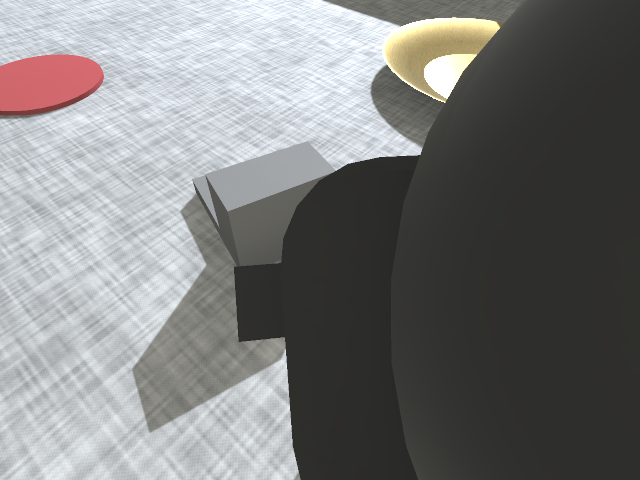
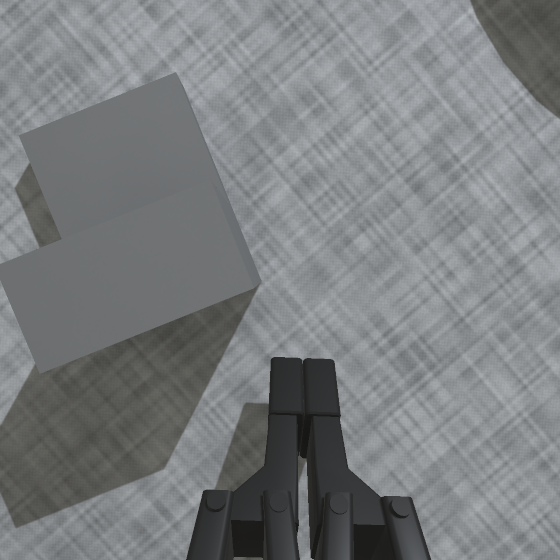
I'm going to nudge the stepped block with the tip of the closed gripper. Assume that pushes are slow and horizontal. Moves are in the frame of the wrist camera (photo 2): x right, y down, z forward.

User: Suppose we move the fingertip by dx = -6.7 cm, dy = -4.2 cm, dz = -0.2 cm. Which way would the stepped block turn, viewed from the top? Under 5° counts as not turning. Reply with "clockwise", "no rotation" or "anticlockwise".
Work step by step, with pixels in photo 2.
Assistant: The push goes from (300, 381) to (108, 262).
In photo 2, it goes mostly left.
The center of mass is at (147, 243). Projected to the push's height, it's at (158, 245).
The push's line passes below the center of mass.
Pushing left, below the center of mass, turns it clockwise.
Answer: clockwise
